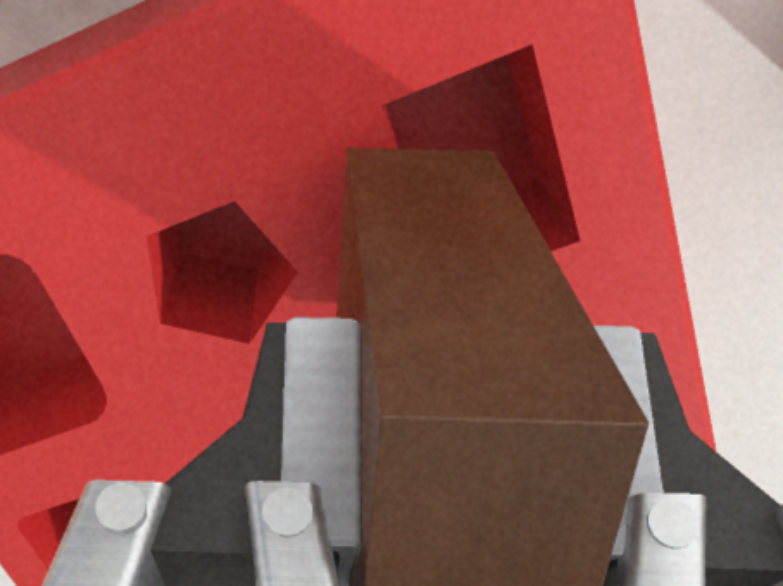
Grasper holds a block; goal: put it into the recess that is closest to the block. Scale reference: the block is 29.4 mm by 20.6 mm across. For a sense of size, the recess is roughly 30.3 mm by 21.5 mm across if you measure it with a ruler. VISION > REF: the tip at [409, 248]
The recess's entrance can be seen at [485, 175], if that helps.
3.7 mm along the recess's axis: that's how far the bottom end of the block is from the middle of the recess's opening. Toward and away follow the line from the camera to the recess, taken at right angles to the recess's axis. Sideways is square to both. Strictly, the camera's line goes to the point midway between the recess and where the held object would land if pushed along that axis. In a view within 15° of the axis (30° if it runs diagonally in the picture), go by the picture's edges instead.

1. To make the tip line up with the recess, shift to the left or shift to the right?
Right
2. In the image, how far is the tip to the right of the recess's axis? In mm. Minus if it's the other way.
-13.8
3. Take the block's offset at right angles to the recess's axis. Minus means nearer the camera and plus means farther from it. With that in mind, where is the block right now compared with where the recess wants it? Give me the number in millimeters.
+4.5 mm
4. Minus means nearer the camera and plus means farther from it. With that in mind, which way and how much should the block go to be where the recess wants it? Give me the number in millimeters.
-4.5 mm
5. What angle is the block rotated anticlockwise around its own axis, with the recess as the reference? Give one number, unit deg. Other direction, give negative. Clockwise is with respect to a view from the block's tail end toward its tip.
-23.5
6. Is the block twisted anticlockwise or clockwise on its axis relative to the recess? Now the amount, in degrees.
23.5° clockwise
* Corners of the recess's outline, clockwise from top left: [382, 105], [532, 43], [580, 241], [444, 289]
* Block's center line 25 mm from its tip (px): [427, 322]
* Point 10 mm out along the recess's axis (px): [496, 198]
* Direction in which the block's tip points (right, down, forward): [0.03, -0.56, 0.83]
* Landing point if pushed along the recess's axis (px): [407, 239]
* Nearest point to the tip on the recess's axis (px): [489, 183]
